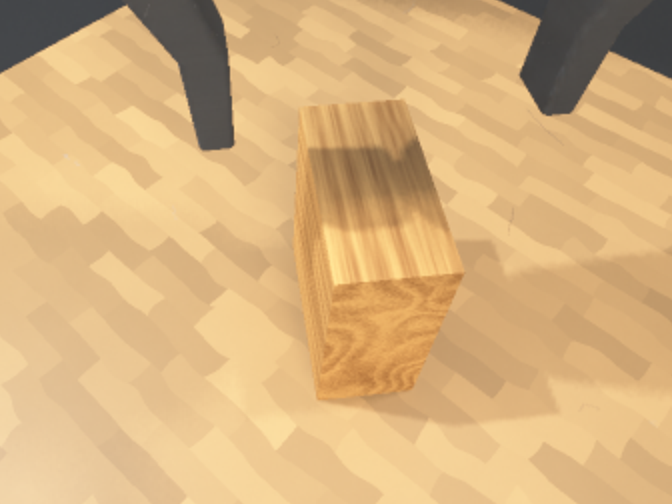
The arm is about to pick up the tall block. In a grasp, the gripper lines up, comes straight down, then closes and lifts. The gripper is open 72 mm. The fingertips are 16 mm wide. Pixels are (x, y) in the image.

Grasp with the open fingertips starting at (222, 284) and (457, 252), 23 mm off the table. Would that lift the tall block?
Yes.
